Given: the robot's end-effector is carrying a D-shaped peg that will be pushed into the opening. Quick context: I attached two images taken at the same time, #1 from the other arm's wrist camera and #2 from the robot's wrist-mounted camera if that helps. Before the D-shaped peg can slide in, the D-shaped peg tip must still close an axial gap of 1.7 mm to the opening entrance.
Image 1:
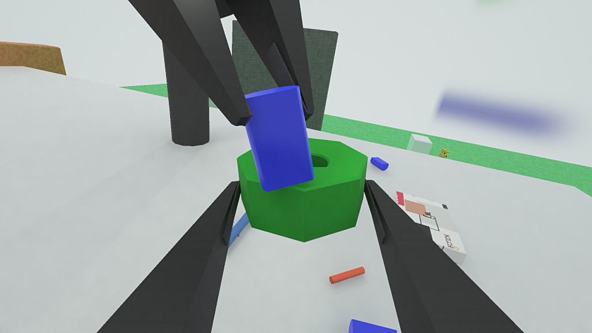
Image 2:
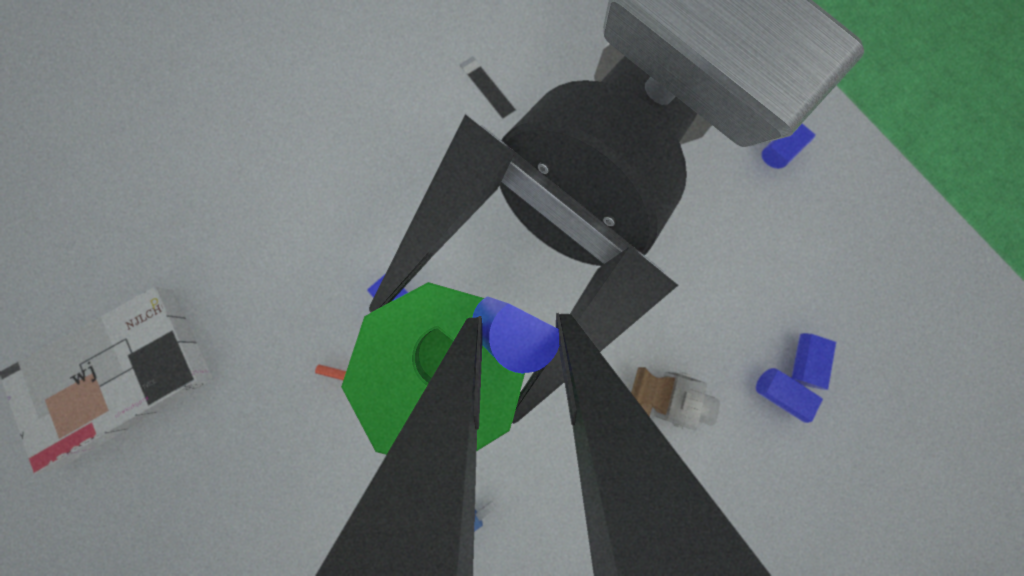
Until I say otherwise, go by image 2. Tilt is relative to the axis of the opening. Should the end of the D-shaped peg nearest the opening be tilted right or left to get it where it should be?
right
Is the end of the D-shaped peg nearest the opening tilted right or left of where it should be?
left
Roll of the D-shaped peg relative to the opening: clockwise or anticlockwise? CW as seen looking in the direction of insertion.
Anticlockwise
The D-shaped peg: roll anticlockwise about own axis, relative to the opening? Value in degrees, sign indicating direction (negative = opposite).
12
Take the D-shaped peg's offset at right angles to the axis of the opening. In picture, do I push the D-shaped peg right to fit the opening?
No
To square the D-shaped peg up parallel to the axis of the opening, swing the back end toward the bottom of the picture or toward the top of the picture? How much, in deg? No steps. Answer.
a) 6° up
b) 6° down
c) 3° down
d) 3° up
a
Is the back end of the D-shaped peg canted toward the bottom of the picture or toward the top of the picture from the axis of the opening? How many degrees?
Down, 6°
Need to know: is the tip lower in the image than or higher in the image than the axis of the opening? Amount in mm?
Higher, 11.1 mm
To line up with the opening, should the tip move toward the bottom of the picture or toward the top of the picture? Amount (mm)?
Down, 11.1 mm
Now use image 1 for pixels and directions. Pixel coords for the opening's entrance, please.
[305, 161]
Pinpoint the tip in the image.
[287, 179]
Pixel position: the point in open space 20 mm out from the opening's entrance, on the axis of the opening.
[305, 113]
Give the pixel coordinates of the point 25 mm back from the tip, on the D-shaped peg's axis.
[271, 106]
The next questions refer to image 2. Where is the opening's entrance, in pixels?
[445, 357]
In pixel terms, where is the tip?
[500, 321]
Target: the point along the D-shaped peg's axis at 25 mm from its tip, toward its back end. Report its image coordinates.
[521, 333]
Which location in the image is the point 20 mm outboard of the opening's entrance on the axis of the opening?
[441, 364]
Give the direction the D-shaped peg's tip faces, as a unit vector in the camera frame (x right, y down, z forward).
[-0.24, 0.00, 0.97]
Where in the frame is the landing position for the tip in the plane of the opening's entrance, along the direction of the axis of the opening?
[500, 321]
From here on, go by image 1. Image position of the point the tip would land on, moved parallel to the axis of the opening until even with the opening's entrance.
[287, 183]
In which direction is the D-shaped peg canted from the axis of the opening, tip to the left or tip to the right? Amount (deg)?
Right, 10°
